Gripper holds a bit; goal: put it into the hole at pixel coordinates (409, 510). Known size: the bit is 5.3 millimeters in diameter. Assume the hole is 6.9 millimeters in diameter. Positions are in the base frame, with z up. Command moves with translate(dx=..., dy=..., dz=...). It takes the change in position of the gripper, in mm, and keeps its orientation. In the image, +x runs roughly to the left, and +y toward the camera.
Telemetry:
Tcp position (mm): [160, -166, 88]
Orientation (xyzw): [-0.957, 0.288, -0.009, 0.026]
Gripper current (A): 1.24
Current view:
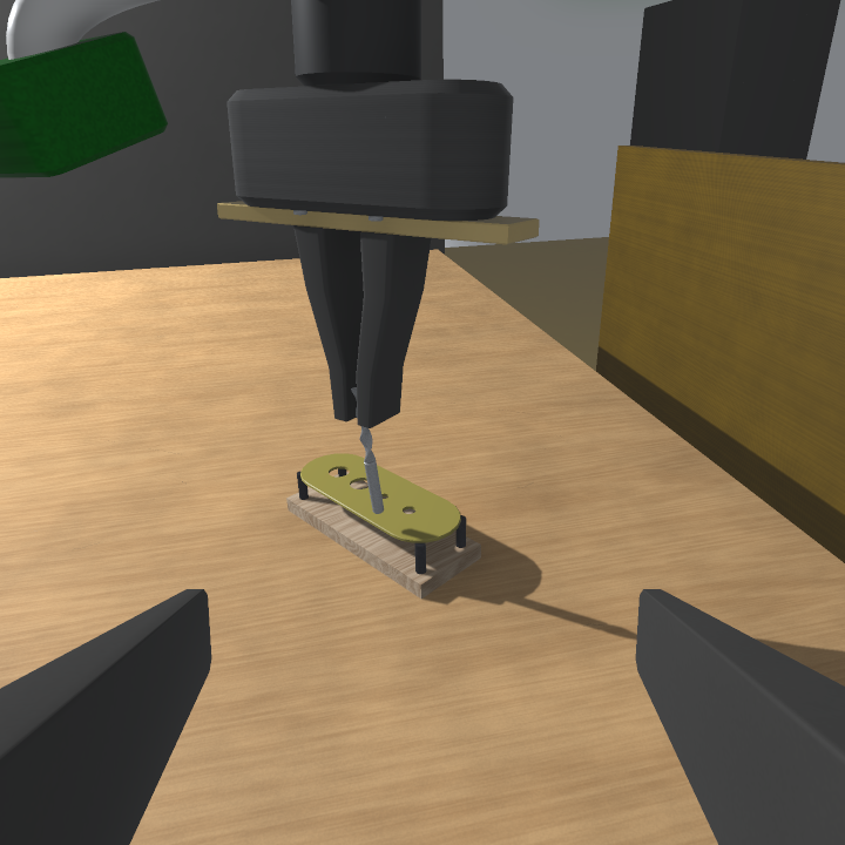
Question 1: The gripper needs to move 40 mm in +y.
translate(dx=0, dy=40, dz=0)
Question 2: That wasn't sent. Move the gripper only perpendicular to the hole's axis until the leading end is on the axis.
translate(dx=-14, dy=-13, dz=0)
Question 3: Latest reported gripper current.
1.24 A
